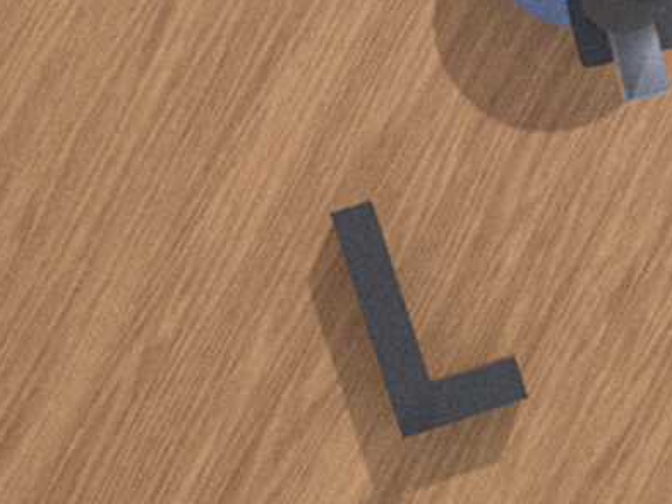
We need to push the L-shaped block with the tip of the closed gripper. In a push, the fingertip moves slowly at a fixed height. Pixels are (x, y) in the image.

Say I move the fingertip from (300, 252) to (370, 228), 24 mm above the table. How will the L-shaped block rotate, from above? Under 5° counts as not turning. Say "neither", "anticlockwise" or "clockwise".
clockwise
